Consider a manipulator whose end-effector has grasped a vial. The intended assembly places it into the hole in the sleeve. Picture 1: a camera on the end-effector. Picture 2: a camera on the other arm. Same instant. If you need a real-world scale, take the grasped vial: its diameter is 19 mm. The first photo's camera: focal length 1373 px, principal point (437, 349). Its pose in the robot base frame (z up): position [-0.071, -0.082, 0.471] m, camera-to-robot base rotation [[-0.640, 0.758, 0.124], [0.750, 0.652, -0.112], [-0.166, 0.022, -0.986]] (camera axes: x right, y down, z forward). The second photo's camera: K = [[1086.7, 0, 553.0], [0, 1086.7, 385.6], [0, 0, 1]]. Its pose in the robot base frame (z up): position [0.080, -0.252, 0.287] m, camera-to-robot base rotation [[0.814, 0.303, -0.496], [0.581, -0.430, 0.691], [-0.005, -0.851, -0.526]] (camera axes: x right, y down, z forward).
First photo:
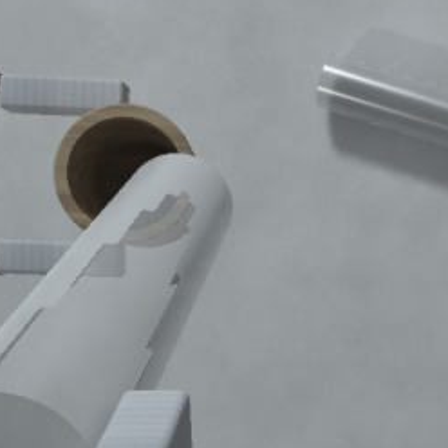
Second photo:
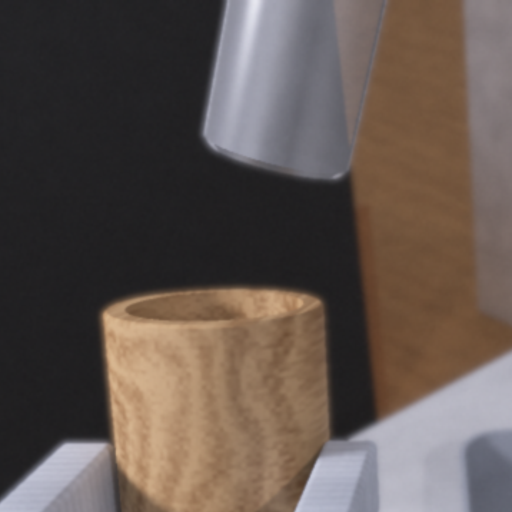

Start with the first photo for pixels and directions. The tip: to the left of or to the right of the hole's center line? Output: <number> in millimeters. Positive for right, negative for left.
+11.0
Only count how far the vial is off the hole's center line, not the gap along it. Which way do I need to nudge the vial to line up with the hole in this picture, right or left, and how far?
Left, 11.0 mm
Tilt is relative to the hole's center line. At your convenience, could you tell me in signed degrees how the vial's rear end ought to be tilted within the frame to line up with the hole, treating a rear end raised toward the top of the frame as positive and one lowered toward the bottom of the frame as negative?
+15.1°
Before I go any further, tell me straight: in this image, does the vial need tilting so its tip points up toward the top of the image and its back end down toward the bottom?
No
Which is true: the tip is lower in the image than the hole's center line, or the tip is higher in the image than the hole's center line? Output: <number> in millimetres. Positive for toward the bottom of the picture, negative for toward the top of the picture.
+6.7
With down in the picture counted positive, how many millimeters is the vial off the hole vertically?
6.7 mm
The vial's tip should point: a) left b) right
a
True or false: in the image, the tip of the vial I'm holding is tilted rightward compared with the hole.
True
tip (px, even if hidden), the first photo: (180, 205)
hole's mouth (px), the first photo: (125, 173)
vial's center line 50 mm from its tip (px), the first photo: (131, 280)
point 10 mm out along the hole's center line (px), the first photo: (120, 170)
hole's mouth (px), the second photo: (216, 305)
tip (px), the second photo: (276, 159)
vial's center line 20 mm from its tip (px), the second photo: (307, 6)
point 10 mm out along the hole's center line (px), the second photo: (210, 225)
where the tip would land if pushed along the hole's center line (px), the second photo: (283, 291)
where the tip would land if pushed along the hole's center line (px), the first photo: (184, 209)
